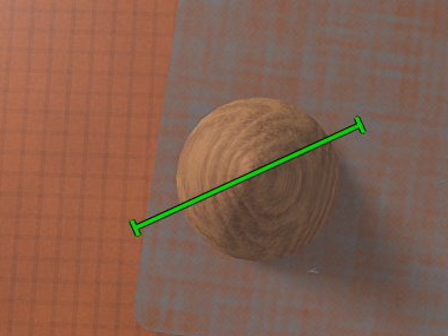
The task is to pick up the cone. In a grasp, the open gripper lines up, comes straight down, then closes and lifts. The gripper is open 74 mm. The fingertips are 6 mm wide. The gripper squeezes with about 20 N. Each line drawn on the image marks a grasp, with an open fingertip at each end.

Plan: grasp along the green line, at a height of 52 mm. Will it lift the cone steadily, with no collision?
No
